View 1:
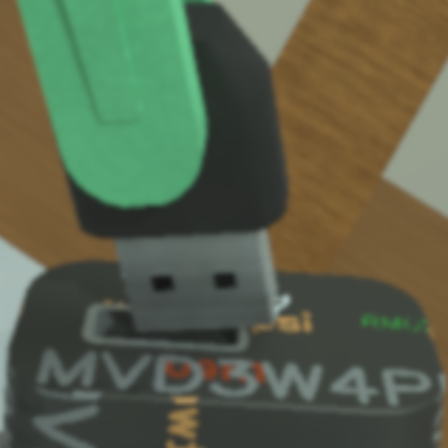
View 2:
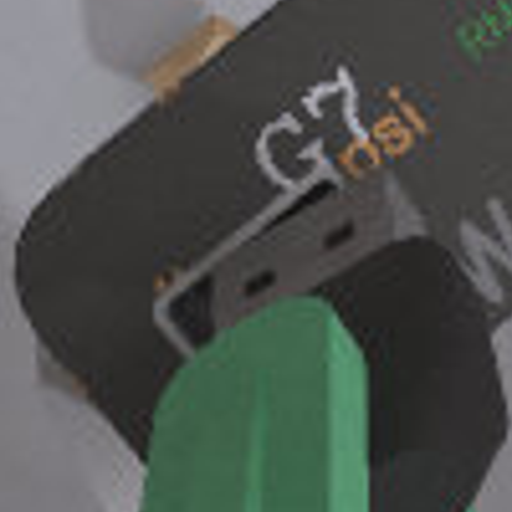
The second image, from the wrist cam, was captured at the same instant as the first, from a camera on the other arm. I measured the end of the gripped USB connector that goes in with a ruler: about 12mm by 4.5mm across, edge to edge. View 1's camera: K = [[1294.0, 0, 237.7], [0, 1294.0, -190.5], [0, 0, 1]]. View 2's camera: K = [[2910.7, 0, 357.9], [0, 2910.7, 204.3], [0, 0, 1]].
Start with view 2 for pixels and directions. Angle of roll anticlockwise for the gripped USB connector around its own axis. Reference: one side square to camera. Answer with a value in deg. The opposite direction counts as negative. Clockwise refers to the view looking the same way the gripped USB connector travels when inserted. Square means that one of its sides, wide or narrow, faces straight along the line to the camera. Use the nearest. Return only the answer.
+26

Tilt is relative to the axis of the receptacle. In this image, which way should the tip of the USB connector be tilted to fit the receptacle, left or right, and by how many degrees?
Right, 3 degrees

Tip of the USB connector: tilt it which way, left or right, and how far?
3° to the right

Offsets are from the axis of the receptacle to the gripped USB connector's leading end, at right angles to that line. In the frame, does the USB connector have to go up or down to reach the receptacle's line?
It has to go down in the frame.

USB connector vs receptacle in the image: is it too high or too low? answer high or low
high

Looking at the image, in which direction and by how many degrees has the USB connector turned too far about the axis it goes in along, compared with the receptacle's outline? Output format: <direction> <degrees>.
clockwise 6

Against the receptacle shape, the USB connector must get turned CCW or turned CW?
CCW

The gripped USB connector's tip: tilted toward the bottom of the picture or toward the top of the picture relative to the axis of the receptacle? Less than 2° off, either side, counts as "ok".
up

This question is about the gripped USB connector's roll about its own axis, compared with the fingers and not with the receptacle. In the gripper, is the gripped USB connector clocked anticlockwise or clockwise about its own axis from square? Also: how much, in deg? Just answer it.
0°

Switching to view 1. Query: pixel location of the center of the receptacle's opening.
(166, 327)

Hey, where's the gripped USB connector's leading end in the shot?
(206, 309)

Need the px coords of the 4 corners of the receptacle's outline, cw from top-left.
(96, 308), (238, 317), (239, 347), (90, 338)

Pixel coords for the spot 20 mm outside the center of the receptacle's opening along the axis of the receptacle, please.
(181, 104)

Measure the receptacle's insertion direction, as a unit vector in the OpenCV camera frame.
[-0.07, 0.99, 0.11]

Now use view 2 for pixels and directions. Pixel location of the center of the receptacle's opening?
(271, 275)

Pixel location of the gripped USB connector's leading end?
(315, 240)

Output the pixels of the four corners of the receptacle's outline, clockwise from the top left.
(161, 308), (327, 174), (381, 241), (215, 375)

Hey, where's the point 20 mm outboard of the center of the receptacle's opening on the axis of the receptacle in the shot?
(269, 315)

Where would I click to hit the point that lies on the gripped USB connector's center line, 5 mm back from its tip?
(320, 282)

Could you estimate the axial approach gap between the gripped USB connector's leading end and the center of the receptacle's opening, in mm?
1.8 mm

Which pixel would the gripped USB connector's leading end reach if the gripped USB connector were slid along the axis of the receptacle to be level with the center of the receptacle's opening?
(315, 238)

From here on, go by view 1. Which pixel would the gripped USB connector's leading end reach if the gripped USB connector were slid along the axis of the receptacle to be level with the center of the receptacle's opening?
(205, 329)

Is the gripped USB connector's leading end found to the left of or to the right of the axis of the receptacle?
right
